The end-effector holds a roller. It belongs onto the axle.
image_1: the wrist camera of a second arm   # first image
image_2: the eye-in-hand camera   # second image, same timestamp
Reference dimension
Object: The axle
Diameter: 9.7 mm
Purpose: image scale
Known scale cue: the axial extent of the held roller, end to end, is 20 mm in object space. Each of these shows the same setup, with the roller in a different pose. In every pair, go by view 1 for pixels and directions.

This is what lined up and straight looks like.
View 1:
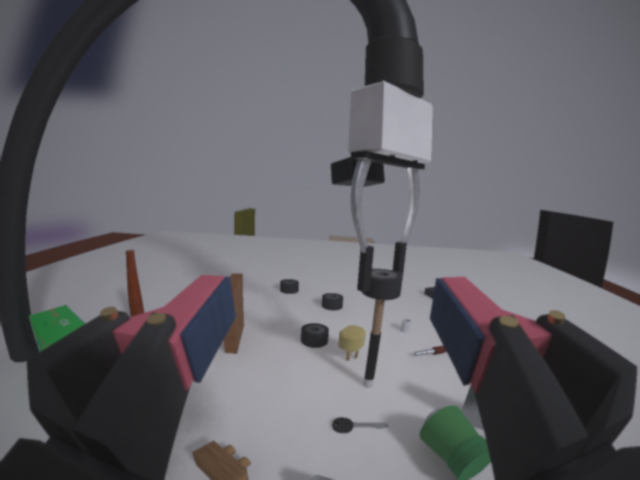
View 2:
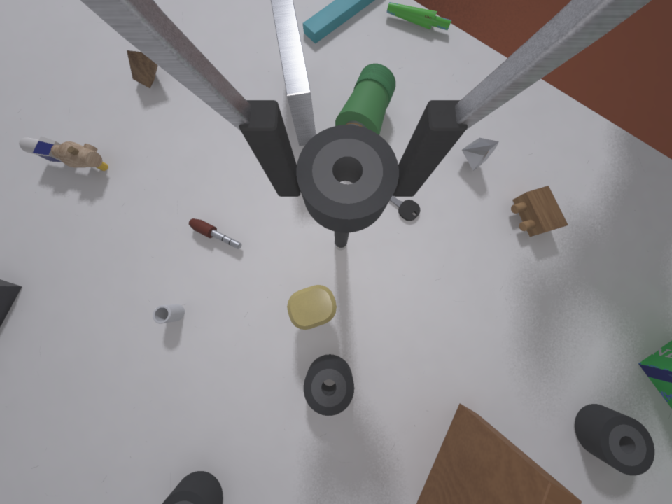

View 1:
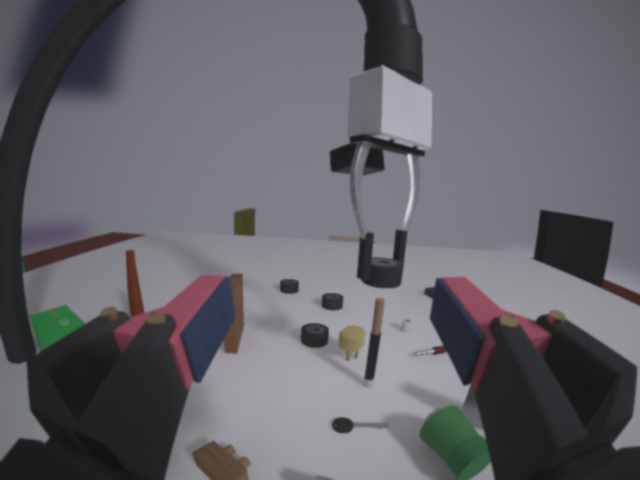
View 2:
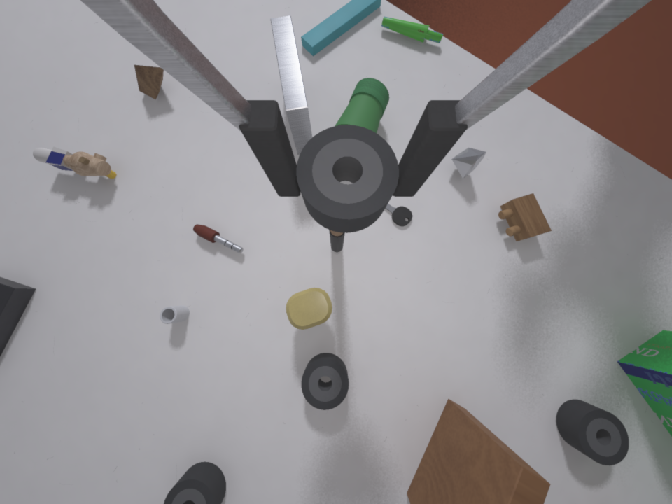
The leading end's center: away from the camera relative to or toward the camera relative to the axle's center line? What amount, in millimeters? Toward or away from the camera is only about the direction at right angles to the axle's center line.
Toward, 3.9 mm

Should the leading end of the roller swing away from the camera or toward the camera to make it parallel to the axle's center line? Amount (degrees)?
0°

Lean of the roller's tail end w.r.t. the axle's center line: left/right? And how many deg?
0°

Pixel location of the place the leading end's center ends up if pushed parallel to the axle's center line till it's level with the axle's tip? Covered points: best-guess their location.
[379, 300]

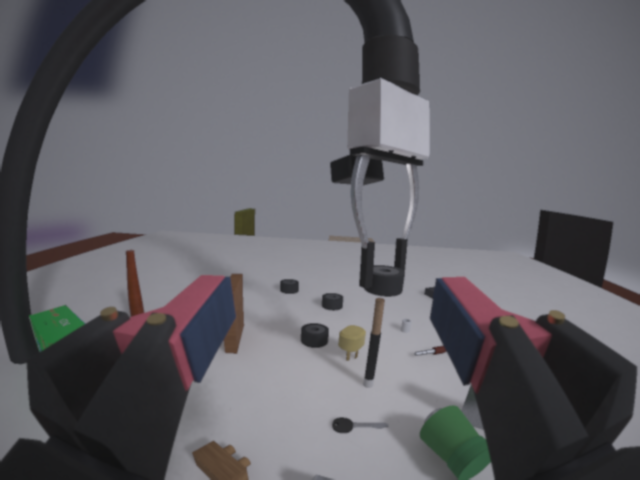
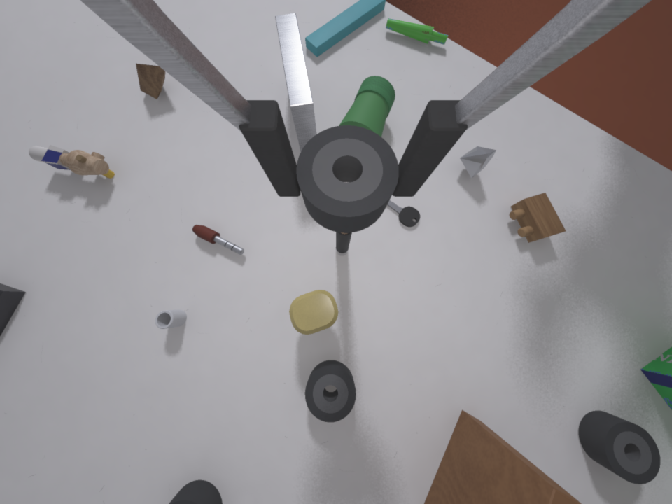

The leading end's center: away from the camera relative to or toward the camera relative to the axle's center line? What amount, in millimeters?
Away, 0.5 mm

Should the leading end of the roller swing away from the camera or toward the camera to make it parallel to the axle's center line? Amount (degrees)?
Toward, 1°

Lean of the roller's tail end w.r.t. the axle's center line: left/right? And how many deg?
Right, 1°

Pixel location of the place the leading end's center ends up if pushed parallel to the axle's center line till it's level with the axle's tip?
[381, 299]

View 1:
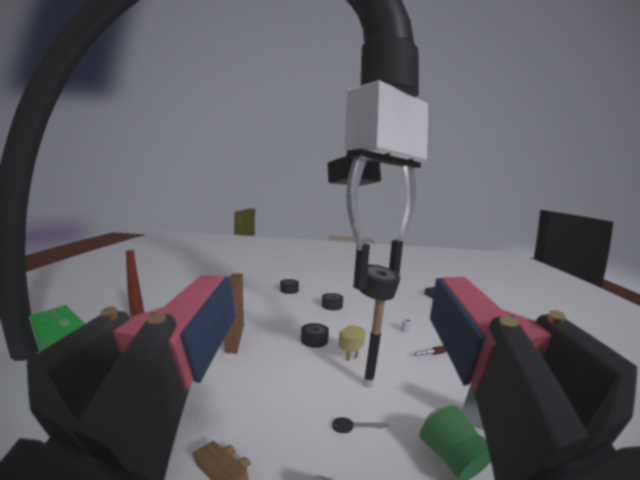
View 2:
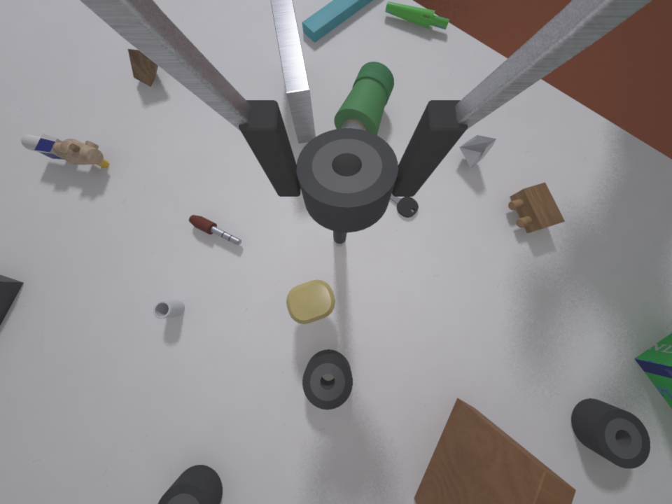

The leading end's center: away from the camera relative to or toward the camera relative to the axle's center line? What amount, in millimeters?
Away, 2.6 mm

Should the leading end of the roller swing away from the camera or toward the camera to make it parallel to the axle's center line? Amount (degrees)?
Toward, 7°

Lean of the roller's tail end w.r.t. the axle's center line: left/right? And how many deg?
Right, 10°

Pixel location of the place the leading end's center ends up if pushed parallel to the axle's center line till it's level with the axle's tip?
[375, 297]

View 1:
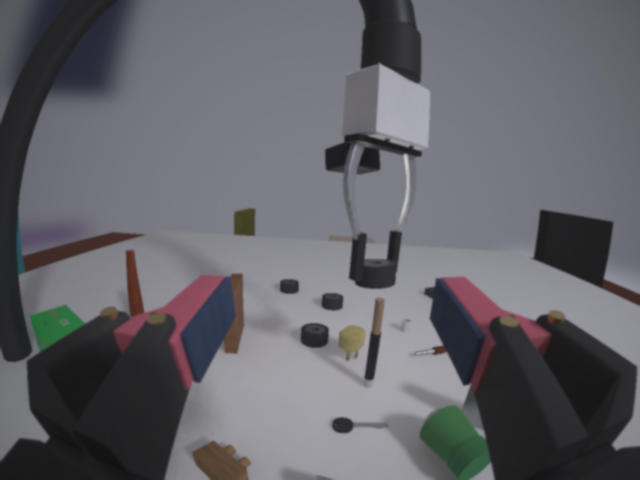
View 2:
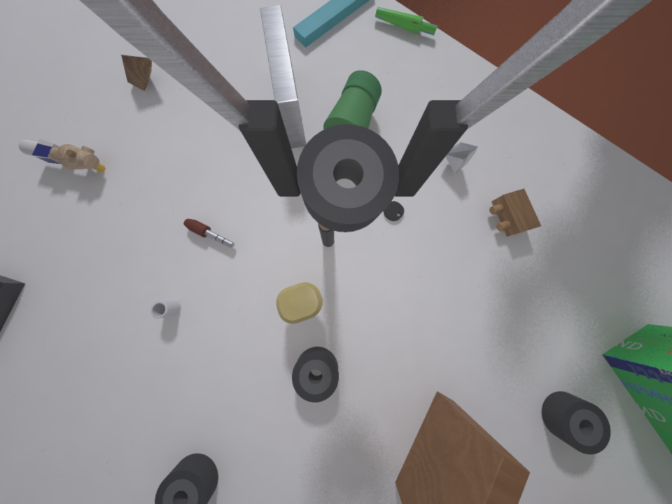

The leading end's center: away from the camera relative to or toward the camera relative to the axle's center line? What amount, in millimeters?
Toward, 8.0 mm

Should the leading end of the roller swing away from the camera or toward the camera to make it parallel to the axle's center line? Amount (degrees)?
Away, 2°

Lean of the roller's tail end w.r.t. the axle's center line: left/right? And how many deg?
Left, 5°

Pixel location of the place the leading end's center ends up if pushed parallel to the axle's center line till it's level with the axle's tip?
[373, 301]
